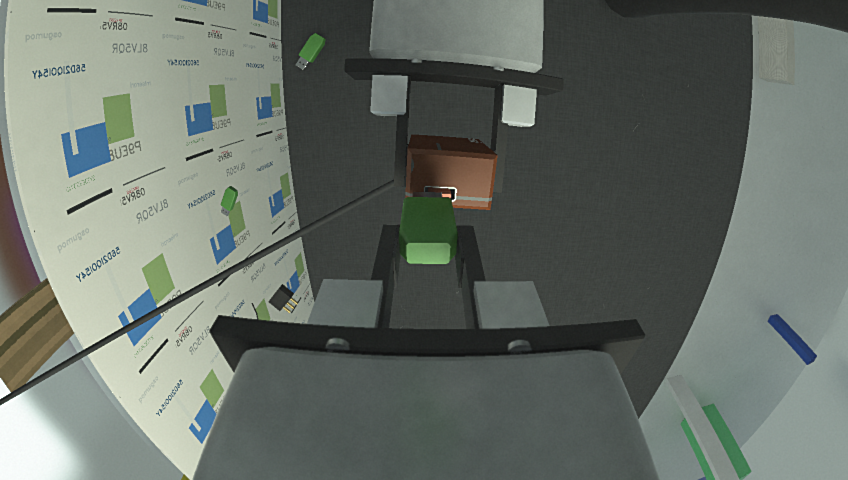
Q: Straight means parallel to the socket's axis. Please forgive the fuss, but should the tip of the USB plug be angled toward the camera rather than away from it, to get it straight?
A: No
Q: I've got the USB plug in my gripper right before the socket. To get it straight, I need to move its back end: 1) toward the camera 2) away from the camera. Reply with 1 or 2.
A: 1
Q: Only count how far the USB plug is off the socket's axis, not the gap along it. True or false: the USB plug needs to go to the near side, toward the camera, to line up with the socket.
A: True
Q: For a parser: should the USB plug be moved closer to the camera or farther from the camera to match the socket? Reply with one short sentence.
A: It should be moved closer to the camera.
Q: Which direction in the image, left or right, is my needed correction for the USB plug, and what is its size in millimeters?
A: Right, 5 mm
